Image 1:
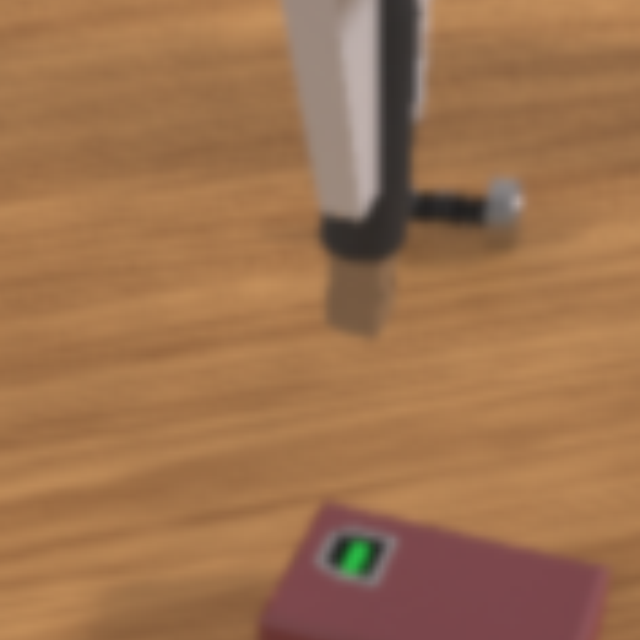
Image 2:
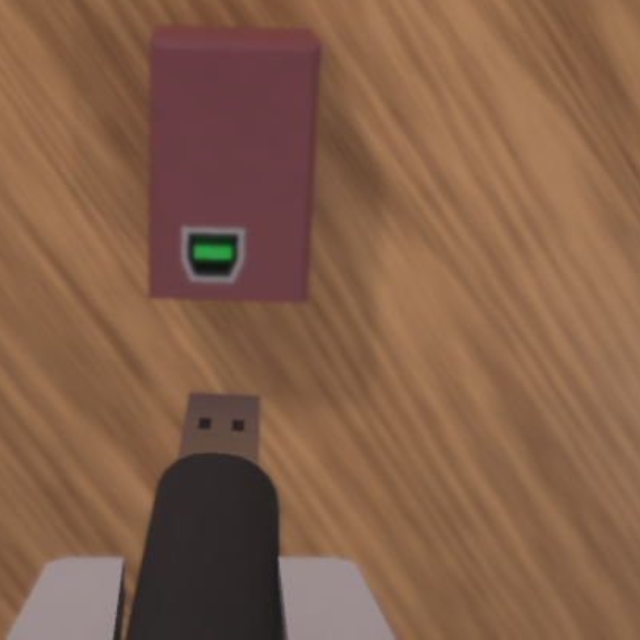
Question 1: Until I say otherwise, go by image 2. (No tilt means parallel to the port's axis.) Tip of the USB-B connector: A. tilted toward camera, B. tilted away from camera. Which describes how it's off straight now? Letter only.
B
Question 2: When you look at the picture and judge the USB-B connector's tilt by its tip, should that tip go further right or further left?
The tip should go further left.
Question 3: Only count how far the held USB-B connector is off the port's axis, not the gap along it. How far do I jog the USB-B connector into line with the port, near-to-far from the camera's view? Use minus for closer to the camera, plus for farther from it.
+1.0 mm
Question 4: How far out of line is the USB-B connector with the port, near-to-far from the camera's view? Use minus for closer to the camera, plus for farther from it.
-1.0 mm
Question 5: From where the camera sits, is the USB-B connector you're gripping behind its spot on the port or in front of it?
In front
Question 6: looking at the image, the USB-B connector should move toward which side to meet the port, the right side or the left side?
the left side
